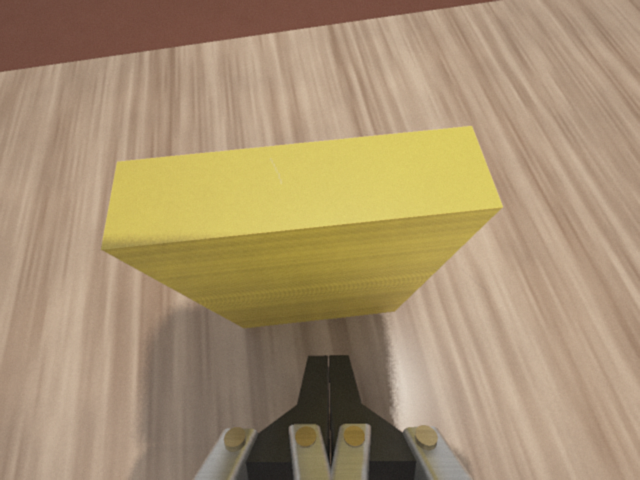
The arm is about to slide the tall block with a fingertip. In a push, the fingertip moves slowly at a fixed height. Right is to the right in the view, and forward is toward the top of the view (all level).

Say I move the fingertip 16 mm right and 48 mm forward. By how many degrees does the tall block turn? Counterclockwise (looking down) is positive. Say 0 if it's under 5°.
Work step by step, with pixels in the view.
The push goes from (328, 384) to (369, 241).
In the view, it goes mostly up.
The center of mass is at (312, 267). Projected to the push's height, it's at (316, 291).
The push's line passes right of the center of mass.
Pushing up, right of the center of mass, turns it counterclockwise.
Answer: 38

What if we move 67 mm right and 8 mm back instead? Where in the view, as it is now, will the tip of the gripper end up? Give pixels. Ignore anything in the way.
(556, 414)

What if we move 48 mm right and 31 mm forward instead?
(466, 286)

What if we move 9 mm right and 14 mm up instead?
(361, 386)

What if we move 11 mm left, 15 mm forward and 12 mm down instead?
(299, 337)

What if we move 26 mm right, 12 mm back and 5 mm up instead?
(422, 434)
